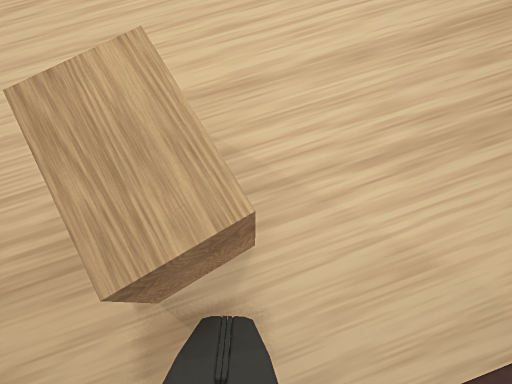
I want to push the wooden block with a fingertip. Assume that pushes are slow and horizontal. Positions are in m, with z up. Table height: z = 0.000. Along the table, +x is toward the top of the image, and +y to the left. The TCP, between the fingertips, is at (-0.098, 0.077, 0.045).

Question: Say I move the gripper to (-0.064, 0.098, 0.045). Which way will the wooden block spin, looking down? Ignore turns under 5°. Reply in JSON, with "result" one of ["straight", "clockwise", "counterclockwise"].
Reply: {"result": "straight"}
